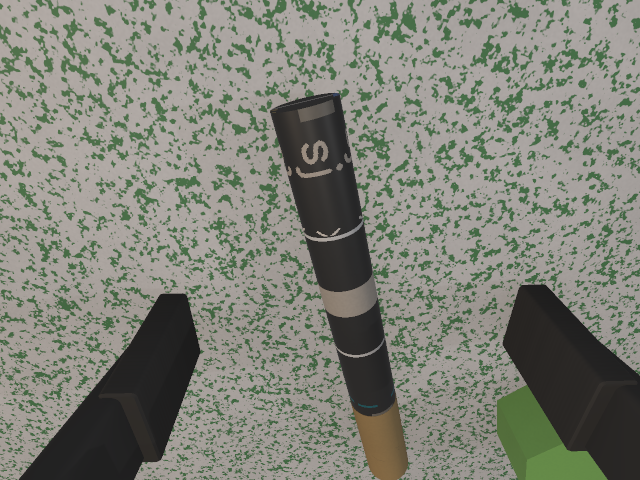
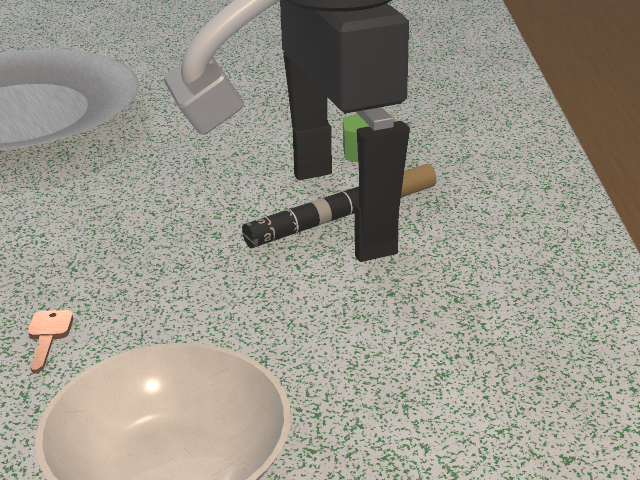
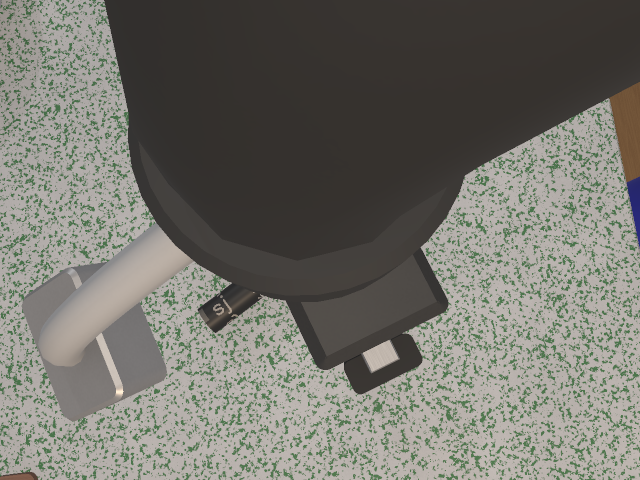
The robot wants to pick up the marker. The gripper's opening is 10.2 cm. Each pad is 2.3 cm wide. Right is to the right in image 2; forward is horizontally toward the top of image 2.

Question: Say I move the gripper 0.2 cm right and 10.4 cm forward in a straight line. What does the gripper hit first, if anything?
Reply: The marker
